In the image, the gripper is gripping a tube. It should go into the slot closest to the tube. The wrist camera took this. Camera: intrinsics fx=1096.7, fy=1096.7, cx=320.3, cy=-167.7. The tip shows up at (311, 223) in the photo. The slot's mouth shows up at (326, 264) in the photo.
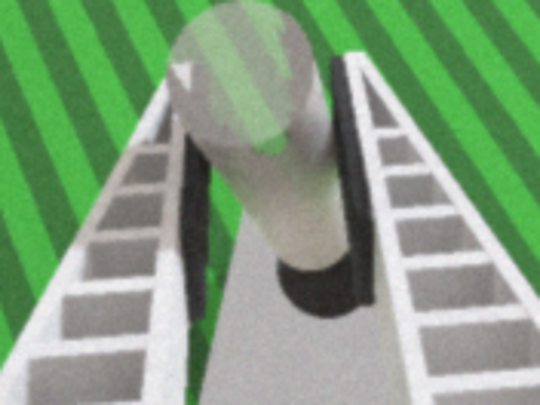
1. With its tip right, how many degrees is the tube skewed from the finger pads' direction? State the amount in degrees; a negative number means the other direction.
6
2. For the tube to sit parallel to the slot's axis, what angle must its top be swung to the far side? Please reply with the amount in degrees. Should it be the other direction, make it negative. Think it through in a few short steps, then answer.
Tip at (311, 223)
50 mm back along its center line: (280, 158)
If it were straight, that would be at (313, 107)
The difference has a component of 50.4 px to the near side
At about 6.86 px/mm, that's 50.4 / 6.86 = 7.3 mm
Its top leans asin(7.3 / 50) = 8° that way, so its tip points to the far side
=> 8
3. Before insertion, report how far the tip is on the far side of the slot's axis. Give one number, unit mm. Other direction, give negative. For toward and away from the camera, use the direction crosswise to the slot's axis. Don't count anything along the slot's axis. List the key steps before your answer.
Tip at (311, 223), slot at (326, 264)
Gap along the axis ≈ 22.9 mm
Pushed straight in, it lands at (310, 261)
Its miss has a component of 2.3 px to the far side
Scale that way ≈ 5.32 px/mm
Offset = 2.3 / 5.32 = 0.4 mm
=> 0.4
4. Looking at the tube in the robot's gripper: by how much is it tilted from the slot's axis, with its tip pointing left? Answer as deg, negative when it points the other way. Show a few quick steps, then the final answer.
Tip at (311, 223)
50 mm back along its center line: (280, 158)
If it were straight, that would be at (313, 107)
The difference has a component of 30.1 px left
At about 7.15 px/mm, that's 30.1 / 7.15 = 4.2 mm
Its top leans asin(4.2 / 50) = 5° that way, so its tip points right
=> -5
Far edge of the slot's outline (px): (328, 213)
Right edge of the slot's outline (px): (377, 267)
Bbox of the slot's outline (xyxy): [276, 213, 377, 318]
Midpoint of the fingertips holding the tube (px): (270, 99)
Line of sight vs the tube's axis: 11°
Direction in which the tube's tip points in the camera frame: [0.08, 0.49, 0.87]
